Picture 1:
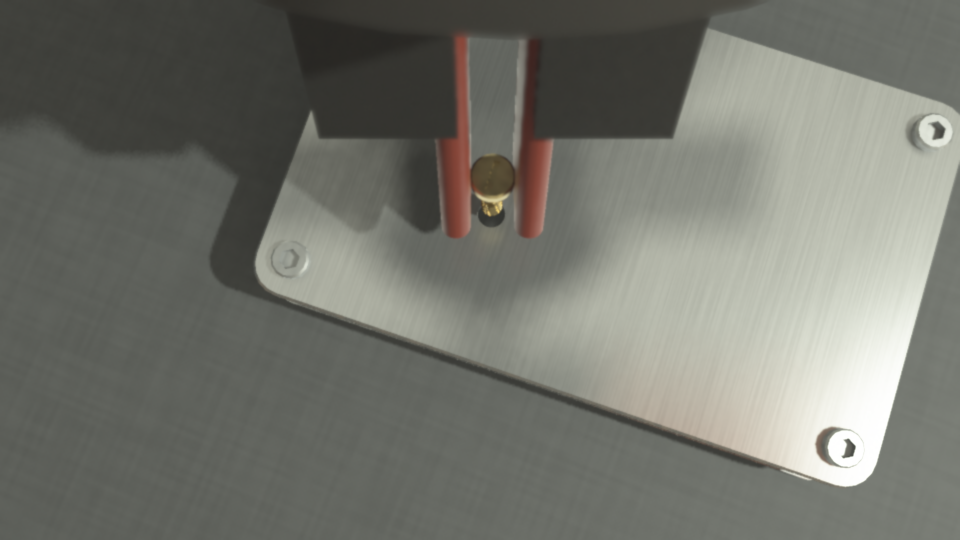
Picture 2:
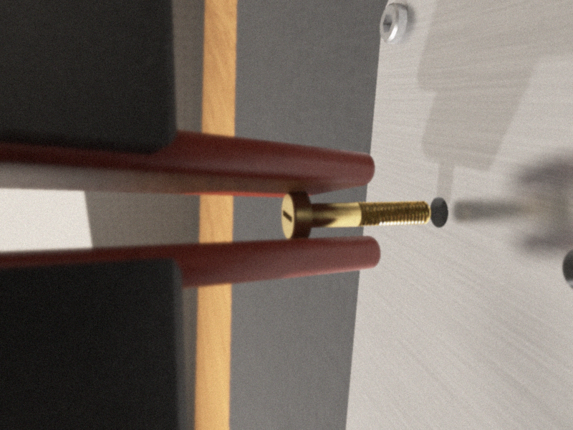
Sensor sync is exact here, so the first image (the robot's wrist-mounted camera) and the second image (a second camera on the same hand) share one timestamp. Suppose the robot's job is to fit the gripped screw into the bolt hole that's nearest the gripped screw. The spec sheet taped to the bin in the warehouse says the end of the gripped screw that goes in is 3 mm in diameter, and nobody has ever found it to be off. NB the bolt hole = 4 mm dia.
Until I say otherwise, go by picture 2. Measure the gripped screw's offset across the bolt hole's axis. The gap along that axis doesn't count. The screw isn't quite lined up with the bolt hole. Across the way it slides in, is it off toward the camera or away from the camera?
toward
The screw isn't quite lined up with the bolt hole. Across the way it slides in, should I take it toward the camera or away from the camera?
away
